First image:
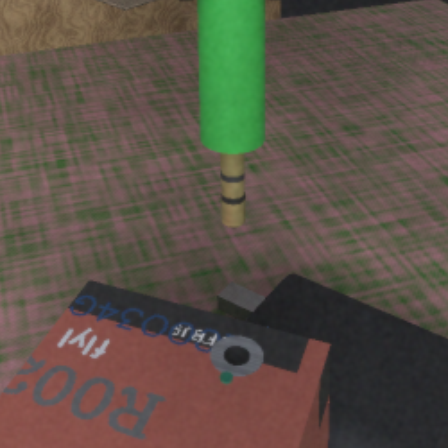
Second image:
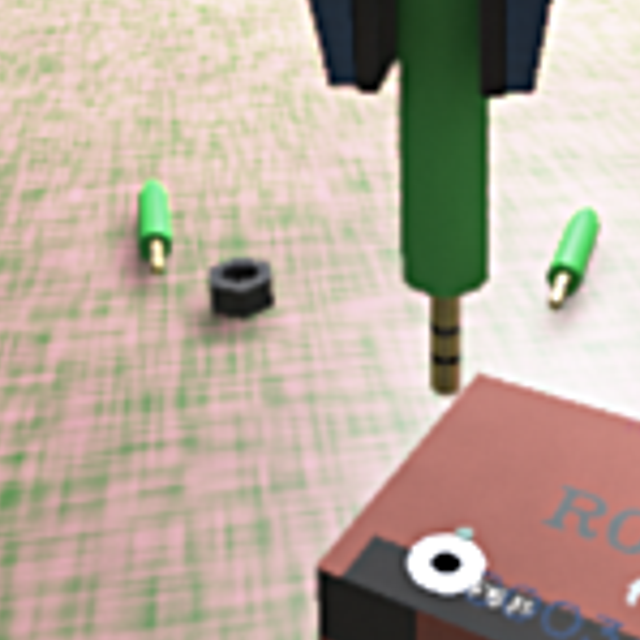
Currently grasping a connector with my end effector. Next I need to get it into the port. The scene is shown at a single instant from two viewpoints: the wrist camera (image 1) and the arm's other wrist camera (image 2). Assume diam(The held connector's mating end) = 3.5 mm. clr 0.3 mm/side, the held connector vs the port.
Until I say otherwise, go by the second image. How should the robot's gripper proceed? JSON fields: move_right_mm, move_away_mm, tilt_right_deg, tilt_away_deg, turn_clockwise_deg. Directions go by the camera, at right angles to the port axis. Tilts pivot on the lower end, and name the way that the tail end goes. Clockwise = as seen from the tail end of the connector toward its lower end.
{"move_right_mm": -0.2, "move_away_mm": 0.7, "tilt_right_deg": 0, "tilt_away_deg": 1, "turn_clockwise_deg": 0}
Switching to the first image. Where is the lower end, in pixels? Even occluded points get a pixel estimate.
(233, 223)
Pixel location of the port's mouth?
(236, 355)
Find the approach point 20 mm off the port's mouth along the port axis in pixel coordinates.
(235, 242)
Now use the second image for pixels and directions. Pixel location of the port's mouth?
(446, 563)
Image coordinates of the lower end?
(446, 390)
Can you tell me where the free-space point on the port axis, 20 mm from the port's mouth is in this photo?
(444, 410)
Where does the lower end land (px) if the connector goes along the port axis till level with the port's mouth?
(448, 567)
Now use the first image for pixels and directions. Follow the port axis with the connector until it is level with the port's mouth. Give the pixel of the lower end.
(234, 352)
